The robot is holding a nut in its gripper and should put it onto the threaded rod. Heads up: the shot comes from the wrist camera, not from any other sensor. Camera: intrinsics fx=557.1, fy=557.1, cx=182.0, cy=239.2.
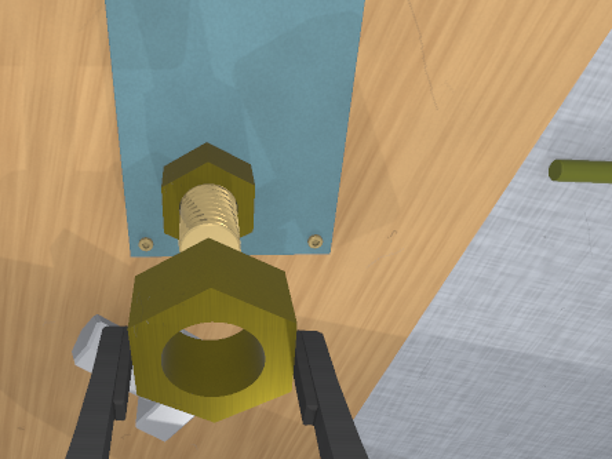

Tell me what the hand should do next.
Shift the nut 1.41 cm away from the camera. Then push it straight on.

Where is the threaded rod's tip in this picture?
[209, 250]

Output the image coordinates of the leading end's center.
[210, 306]

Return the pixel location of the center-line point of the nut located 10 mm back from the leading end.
[212, 345]

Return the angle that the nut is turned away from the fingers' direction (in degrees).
0°

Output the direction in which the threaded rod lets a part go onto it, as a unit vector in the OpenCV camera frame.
[0.02, -0.55, 0.84]

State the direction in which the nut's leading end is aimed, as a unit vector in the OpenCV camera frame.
[0.01, -0.55, 0.84]

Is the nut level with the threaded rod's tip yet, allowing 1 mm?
no

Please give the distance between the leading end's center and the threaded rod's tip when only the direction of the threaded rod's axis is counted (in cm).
3.83 cm

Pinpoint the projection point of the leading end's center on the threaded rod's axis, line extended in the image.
[214, 362]

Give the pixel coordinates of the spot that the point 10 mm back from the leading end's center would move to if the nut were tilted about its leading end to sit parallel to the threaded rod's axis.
[211, 345]

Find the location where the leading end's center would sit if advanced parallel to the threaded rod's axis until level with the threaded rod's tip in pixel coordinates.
[206, 201]
